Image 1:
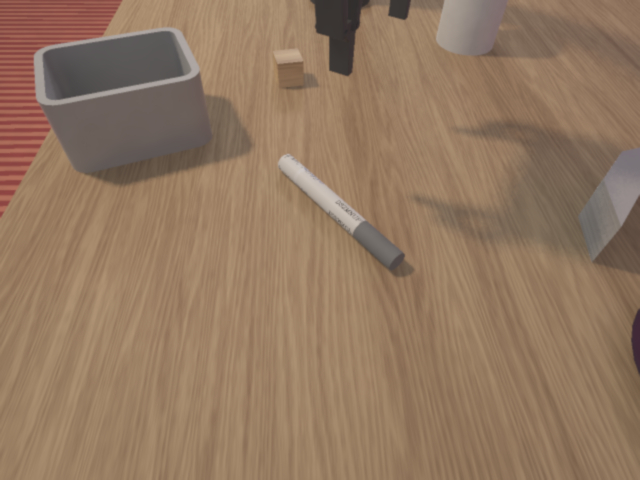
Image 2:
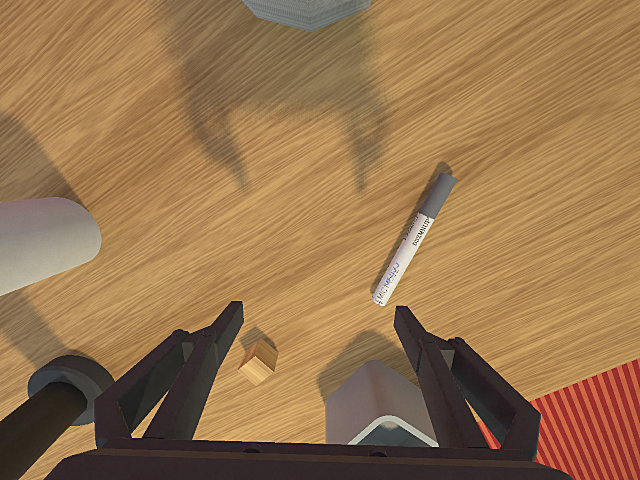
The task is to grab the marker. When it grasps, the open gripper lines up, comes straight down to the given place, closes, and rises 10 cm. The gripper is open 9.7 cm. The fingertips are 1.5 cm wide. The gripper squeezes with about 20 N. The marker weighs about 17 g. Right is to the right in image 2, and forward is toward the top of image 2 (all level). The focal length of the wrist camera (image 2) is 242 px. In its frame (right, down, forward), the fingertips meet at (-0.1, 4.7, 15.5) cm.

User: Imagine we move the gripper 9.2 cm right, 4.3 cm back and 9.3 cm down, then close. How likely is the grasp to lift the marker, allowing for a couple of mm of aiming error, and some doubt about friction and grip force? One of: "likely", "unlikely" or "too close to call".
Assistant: too close to call

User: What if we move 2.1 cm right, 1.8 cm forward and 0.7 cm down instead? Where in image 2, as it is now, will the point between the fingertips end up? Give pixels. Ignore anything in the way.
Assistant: (351, 283)

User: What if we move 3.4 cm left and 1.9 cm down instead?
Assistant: (271, 298)

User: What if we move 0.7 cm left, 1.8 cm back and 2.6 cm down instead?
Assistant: (309, 315)

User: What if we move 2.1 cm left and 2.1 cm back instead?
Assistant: (287, 342)
